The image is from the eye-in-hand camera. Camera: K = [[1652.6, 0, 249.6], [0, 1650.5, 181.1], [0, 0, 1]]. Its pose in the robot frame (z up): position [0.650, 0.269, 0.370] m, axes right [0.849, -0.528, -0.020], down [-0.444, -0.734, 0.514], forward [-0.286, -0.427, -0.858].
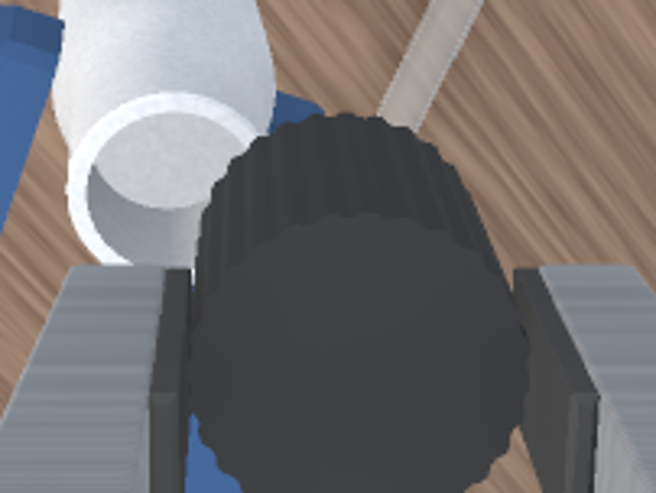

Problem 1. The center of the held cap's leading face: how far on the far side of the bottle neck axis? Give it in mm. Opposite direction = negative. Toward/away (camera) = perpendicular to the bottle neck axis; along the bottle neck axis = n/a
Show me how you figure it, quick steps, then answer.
Leading end at (338, 248), bottle neck at (173, 193)
Gap along the axis ≈ 12.4 mm
Pushed straight on, it lands at (321, 192)
Its miss has a component of 27.7 px away from the camera
Scale that way ≈ 10.04 px/mm
Offset = 27.7 / 10.04 = 2.8 mm
=> 2.8
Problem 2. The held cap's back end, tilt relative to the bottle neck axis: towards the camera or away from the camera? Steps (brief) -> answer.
Leading end at (338, 248)
20 mm back along its center line: (352, 338)
If it were straight, that would be at (372, 360)
The difference has a component of 24.6 px towards the camera
At about 11.93 px/mm, that's 24.6 / 11.93 = 2.1 mm
Its back end leans asin(2.1 / 20) = 6° that way, so its leading end points away from the camera
=> Towards
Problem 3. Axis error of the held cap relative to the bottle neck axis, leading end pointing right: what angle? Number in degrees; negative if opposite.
3
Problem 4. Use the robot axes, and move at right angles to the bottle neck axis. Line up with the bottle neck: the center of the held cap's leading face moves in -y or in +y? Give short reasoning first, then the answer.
Move right ≈ -13.4 mm, along [0.92, -0.38, -0.12]
Move away from the camera ≈ -2.8 mm, along [-0.36, -0.92, 0.13]
y: -13.4 × -0.38 + -2.8 × -0.92 = 7.7 mm
=> +y
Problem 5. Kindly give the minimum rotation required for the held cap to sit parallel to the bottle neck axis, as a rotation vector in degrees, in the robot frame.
[7, 1, -1]
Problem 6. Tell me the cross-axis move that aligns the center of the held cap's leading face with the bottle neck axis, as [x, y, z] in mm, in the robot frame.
[-11.3, 7.6, 1.2]
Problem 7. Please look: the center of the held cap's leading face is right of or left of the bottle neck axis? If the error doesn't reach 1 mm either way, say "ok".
Right
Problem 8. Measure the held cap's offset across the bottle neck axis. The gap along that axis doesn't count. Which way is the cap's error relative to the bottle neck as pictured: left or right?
Right
